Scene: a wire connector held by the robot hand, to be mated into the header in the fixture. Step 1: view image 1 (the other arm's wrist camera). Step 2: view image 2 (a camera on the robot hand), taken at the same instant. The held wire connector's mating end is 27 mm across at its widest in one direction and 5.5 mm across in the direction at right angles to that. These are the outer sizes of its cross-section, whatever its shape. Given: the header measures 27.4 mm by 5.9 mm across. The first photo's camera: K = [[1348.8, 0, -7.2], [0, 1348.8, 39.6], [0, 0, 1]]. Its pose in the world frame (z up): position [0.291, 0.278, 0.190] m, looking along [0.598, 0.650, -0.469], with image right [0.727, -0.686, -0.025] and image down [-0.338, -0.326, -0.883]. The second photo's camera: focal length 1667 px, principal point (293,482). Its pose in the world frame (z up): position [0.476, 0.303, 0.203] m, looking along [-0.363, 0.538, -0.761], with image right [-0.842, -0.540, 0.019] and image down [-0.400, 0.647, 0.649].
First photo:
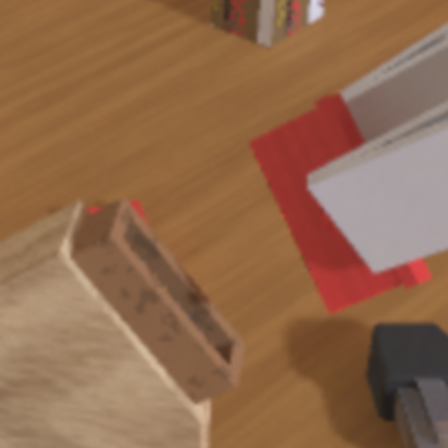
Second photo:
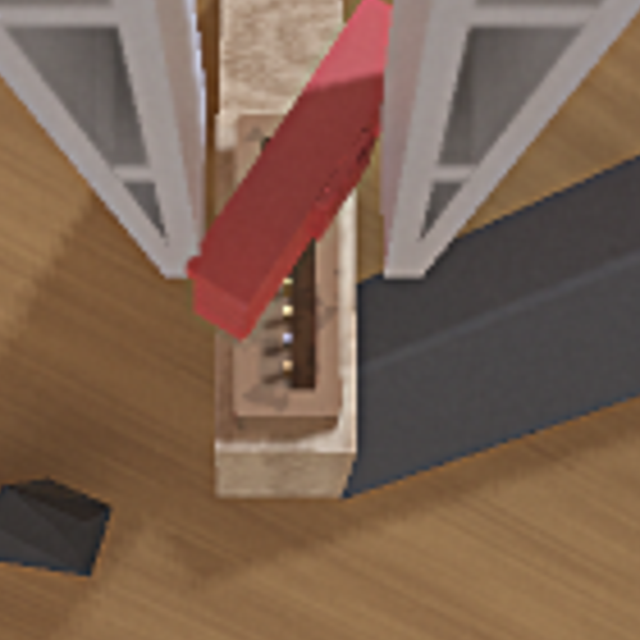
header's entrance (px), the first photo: (180,291)
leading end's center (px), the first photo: (294,224)
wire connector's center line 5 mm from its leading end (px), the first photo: (323,211)
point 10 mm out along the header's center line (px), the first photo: (233,266)
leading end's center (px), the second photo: (297,205)
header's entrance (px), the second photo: (287,262)
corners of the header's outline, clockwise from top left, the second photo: (259,137), (316,138), (316,391), (258,391)
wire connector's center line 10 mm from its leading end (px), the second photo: (305,164)
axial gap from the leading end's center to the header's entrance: 22.3 mm
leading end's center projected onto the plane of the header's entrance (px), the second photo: (290,281)
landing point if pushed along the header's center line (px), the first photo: (171,283)
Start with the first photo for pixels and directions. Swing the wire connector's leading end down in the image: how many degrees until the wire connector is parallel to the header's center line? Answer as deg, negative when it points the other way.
1
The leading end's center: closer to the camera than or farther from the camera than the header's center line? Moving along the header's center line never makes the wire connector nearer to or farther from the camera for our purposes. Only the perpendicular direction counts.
closer
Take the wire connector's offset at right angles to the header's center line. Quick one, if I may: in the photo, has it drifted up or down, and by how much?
Up, 1.7 mm
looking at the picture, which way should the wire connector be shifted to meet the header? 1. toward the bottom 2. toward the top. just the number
1
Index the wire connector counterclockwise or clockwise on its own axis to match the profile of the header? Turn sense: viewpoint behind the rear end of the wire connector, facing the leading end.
counterclockwise
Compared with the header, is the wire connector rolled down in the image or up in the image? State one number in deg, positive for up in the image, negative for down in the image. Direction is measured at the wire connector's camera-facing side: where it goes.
32
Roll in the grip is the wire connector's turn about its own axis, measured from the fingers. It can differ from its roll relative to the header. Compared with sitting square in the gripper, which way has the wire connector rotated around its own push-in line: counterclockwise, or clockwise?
It has rotated clockwise, by 32 degrees.
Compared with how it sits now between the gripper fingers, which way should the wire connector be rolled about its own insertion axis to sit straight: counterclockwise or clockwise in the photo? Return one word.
counterclockwise
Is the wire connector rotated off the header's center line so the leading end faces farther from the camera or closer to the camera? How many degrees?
2° farther
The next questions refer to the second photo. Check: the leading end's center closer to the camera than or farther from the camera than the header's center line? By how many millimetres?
2.0 mm closer
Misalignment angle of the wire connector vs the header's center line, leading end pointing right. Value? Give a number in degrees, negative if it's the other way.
-2
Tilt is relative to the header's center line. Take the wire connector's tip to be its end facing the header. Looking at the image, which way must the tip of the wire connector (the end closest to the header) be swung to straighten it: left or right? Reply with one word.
right
